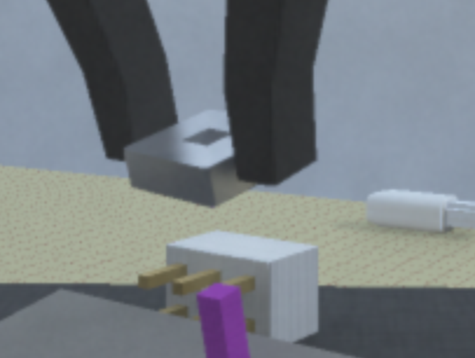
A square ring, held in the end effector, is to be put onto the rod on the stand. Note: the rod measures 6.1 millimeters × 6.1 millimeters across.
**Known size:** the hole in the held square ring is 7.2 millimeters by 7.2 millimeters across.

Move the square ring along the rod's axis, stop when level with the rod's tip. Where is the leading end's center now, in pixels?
(231, 291)
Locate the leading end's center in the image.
(214, 175)
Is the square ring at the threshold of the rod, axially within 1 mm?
no
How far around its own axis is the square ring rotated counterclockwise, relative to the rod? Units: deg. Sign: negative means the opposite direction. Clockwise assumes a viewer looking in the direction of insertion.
-5
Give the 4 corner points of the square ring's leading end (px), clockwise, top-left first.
(128, 187), (215, 145), (299, 163), (213, 209)
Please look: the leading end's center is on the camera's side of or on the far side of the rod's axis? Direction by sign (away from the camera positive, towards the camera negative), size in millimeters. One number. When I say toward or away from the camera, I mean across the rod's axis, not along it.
-1
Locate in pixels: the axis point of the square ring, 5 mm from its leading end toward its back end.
(210, 151)
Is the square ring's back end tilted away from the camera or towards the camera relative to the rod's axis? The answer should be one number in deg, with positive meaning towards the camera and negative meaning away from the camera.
3
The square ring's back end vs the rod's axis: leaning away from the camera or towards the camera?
towards
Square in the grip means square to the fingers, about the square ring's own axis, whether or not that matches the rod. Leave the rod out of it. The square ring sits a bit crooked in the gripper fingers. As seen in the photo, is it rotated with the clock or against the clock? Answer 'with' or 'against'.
with
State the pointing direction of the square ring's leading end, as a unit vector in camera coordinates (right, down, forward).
[0.12, 0.93, 0.34]
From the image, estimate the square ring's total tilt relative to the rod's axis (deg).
3°
